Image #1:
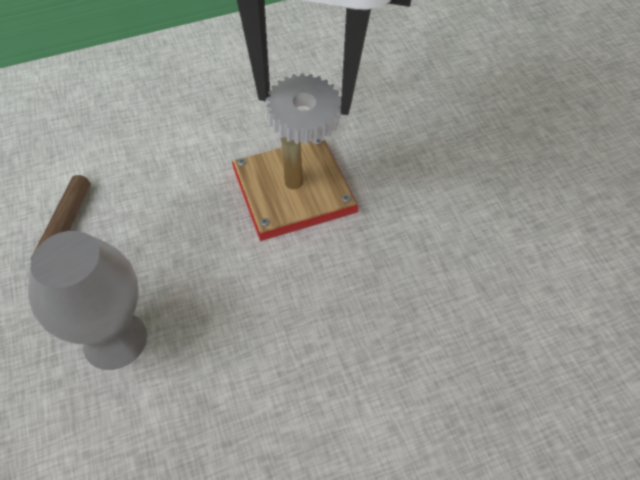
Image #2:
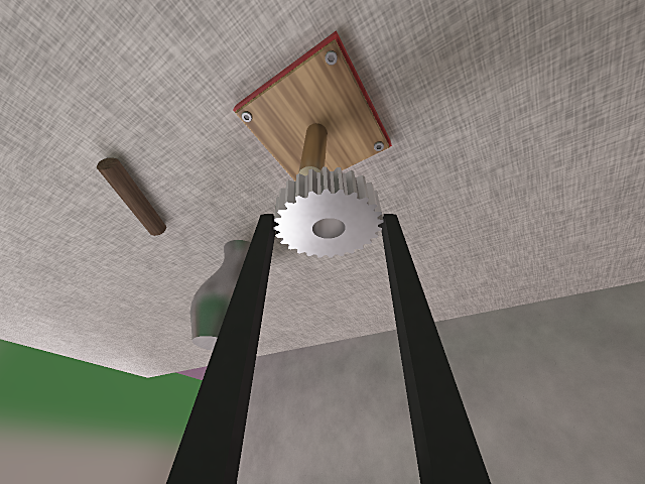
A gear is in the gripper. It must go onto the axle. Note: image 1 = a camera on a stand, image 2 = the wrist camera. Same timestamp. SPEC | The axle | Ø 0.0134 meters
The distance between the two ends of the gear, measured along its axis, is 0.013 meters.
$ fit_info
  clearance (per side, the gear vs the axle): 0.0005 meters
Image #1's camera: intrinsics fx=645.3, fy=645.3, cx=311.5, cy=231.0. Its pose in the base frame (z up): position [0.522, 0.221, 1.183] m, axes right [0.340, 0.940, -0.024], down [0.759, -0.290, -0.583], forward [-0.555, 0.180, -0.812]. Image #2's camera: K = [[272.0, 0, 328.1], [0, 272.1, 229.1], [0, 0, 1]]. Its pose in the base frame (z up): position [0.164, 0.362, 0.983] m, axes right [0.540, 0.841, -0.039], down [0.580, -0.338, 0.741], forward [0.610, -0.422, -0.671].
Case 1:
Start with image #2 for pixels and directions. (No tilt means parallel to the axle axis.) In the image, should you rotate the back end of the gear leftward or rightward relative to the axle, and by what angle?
Leftward, 5°
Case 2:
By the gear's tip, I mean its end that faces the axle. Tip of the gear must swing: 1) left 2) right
2
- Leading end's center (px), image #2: (327, 207)
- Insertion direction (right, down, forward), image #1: [0.02, 0.58, 0.81]
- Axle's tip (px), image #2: (310, 177)
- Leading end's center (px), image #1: (303, 114)
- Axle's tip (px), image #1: (290, 138)
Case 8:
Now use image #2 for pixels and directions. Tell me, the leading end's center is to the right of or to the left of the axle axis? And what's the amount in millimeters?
Right, 9.6 mm
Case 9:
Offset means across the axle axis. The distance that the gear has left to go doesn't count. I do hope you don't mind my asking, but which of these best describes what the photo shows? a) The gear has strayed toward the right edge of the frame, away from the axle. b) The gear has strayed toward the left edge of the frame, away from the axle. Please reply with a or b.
a
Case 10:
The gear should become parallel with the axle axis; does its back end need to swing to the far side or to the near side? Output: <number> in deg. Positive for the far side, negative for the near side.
-4
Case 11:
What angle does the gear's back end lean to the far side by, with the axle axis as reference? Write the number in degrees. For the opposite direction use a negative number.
4
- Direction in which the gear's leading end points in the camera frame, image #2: [-0.05, -0.79, 0.61]
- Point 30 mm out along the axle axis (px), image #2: (305, 218)
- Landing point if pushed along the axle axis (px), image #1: (304, 140)
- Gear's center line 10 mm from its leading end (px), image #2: (328, 224)
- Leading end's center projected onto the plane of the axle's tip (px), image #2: (329, 176)
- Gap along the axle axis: 23.1 mm
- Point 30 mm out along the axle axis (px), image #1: (288, 105)
